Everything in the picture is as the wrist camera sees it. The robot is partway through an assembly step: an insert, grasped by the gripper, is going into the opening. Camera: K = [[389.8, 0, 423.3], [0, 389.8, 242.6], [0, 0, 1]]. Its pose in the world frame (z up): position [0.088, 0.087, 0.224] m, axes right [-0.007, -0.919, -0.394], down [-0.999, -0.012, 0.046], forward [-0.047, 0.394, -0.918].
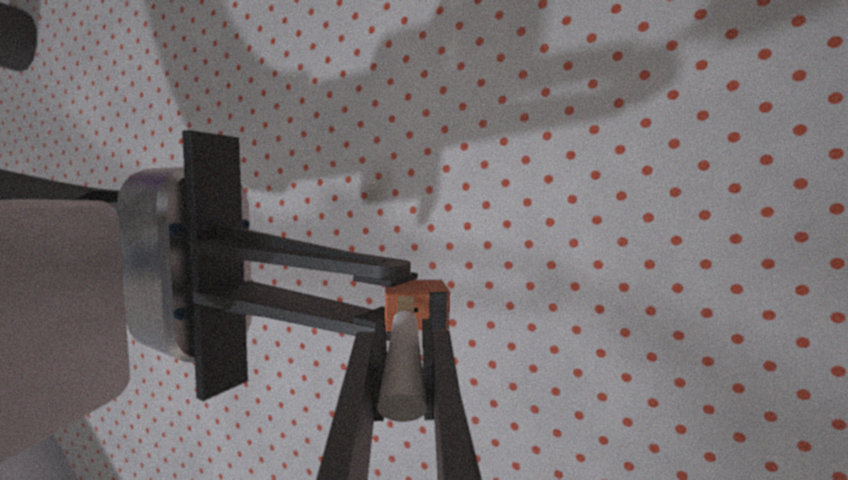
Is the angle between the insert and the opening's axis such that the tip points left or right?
Right
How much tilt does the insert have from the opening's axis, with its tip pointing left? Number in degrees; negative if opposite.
-7.5
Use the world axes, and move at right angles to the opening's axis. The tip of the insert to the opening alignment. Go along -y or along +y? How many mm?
-y, 1 mm
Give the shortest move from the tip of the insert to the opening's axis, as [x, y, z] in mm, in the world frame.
[-4.0, -0.7, -0.8]
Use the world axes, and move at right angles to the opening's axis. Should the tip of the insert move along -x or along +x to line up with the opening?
-x
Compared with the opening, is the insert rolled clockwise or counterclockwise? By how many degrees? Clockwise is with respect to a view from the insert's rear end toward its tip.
Clockwise, 3.6°
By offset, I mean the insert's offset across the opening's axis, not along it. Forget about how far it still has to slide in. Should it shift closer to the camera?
No
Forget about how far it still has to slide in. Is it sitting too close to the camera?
Yes
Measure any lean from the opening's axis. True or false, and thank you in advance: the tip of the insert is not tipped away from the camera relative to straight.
True
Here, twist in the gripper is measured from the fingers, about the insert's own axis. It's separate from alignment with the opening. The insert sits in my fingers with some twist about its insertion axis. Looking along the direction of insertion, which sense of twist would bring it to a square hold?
Counterclockwise
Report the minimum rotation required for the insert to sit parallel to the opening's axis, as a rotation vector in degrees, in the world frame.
[4, 14, 8]
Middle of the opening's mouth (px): x=409, y=310
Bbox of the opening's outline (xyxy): [400, 307, 418, 312]
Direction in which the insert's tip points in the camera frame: [-0.02, -0.40, 0.92]
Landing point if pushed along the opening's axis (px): x=405, y=295
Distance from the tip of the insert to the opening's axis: 4 mm
